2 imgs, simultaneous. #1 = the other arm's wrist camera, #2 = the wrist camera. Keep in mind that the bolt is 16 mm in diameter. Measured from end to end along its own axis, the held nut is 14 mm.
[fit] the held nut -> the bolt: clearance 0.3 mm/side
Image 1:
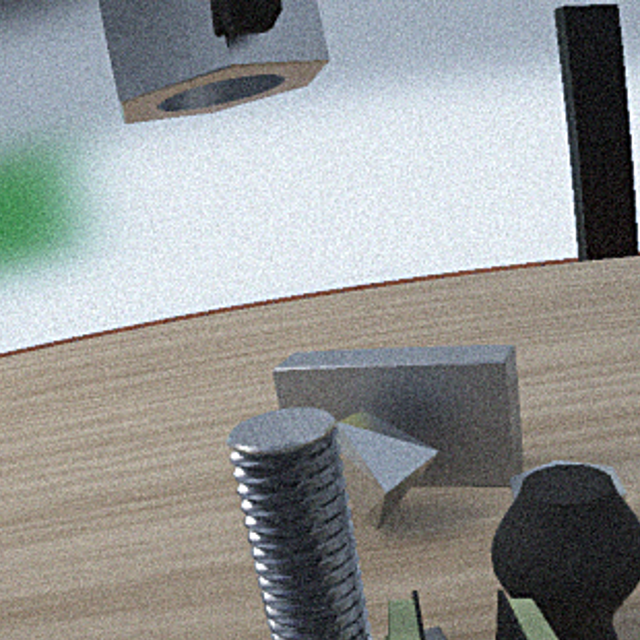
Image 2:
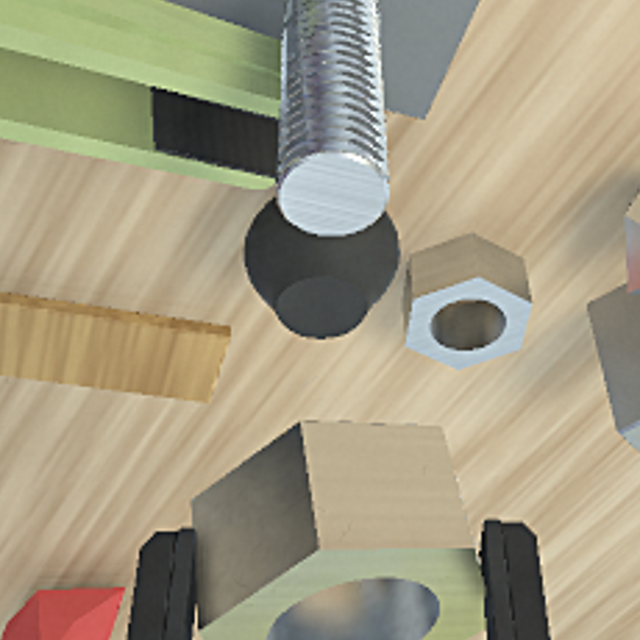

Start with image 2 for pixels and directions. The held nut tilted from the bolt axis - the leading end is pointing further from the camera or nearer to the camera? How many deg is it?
Nearer, 1 degree
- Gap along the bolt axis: 46 mm
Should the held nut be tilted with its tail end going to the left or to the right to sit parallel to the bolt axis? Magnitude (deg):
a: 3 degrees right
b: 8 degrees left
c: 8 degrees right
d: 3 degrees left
b
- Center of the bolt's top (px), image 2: (332, 197)
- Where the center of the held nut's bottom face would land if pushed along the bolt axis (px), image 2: (332, 197)
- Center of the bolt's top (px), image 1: (280, 426)
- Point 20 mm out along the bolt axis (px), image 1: (254, 287)
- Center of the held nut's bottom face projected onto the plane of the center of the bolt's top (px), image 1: (280, 426)
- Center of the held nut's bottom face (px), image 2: (333, 499)
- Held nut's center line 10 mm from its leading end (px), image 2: (348, 590)
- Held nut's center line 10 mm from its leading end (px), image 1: (206, 21)
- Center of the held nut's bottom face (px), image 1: (221, 93)
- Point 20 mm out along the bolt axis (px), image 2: (333, 308)
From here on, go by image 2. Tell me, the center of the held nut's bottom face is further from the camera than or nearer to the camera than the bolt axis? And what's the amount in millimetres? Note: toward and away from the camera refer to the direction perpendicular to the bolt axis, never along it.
0 mm
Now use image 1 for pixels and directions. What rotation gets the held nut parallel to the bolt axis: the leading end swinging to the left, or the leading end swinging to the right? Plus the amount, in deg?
Left, 3 degrees
